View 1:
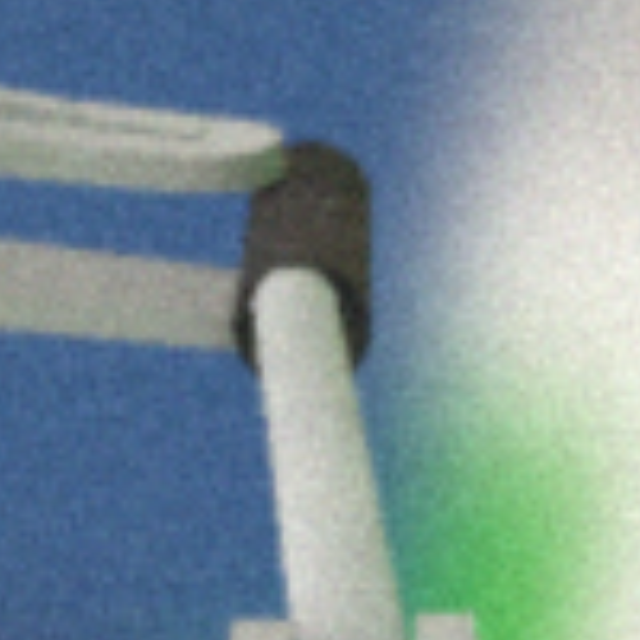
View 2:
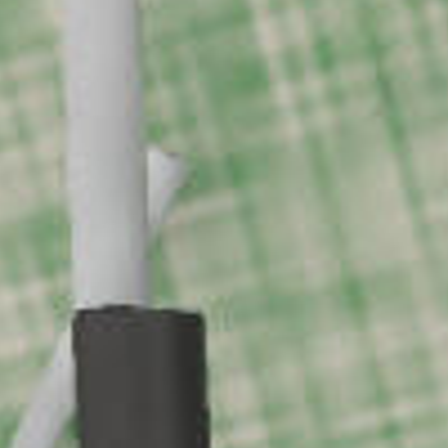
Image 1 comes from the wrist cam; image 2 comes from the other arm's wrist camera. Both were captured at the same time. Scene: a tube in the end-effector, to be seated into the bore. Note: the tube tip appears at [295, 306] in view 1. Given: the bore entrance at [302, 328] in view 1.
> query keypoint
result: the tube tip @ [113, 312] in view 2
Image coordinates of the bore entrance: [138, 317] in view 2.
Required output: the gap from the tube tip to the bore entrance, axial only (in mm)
0.5 mm
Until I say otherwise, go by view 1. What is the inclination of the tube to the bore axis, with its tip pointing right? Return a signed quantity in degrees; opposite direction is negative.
-5
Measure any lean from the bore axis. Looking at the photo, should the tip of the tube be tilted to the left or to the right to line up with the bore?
To the right.
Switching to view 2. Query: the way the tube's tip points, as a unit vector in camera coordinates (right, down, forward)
[0.05, 1.00, -0.04]
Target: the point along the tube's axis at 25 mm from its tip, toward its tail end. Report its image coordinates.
[103, 59]
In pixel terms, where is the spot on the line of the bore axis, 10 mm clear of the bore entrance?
[132, 214]
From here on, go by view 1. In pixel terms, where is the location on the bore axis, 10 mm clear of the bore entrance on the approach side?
[299, 365]
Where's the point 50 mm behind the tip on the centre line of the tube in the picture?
[330, 522]
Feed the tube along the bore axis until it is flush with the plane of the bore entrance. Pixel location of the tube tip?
[295, 304]
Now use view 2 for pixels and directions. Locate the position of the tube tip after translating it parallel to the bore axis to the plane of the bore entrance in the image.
[113, 317]
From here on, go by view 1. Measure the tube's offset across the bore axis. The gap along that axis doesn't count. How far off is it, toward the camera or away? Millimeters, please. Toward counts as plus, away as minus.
+2.2 mm
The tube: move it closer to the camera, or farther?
Farther
